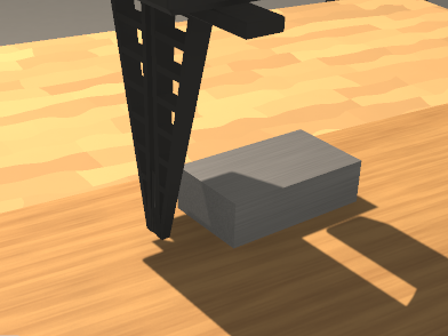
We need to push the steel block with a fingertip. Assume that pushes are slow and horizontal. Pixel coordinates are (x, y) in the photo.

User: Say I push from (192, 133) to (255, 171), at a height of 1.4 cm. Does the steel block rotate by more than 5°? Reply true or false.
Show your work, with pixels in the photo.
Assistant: In the photo, it goes mostly right.
The center of mass is at (269, 184). Projected to the push's height, it's at (270, 180).
The push's line passes through the center of mass.
Pushing right, through the center of mass, slides it with almost no turn.
Answer: false
